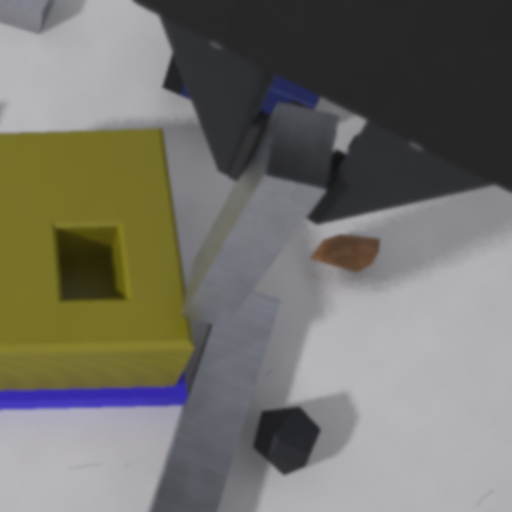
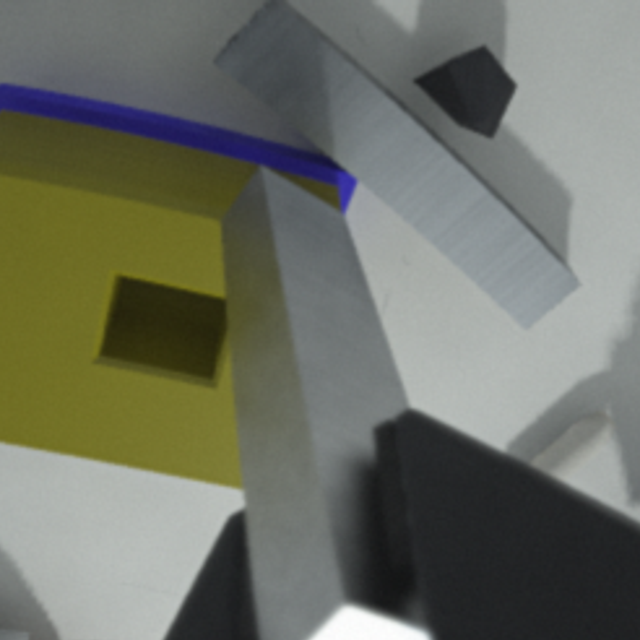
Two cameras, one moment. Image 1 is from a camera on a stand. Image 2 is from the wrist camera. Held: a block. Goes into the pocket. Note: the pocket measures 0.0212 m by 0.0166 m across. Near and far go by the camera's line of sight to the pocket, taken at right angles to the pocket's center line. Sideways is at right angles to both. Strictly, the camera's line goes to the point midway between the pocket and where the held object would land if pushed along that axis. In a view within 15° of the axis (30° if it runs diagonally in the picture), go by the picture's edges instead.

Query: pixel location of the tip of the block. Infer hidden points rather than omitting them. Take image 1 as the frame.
[209, 293]
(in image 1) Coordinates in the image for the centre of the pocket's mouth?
[91, 260]
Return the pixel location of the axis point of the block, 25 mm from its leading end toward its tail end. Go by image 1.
[230, 259]
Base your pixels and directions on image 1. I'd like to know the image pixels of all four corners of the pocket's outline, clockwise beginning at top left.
[56, 226], [119, 224], [127, 296], [62, 298]
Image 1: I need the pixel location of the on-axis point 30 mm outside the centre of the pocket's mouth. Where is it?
[105, 204]
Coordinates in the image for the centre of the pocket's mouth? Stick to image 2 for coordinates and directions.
[164, 331]
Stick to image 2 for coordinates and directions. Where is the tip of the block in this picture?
[282, 216]
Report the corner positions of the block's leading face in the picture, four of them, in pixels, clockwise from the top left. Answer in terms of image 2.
[261, 164], [344, 213], [302, 265], [220, 220]
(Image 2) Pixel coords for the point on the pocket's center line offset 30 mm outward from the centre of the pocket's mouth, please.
[141, 431]
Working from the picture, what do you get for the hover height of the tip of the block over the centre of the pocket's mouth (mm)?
5
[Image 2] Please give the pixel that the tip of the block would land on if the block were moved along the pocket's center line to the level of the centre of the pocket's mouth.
[282, 204]
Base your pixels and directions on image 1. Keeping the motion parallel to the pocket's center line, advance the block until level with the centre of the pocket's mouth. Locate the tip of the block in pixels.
[204, 302]
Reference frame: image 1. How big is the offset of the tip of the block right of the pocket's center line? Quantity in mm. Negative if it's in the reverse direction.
31
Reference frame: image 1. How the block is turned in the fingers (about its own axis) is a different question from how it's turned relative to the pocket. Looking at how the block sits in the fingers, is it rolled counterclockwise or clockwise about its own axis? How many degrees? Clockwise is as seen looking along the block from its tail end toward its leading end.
19° counterclockwise
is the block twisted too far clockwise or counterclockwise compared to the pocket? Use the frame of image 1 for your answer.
clockwise
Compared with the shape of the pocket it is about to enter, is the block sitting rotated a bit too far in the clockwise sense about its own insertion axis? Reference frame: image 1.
Yes
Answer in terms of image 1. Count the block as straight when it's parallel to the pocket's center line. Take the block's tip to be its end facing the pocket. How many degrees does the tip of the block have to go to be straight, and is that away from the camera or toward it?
7°, toward the camera
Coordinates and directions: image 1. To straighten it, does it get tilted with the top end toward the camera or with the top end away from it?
Top away
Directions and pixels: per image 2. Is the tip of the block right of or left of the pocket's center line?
Right
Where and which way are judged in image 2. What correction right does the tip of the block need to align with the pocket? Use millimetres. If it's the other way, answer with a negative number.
-16
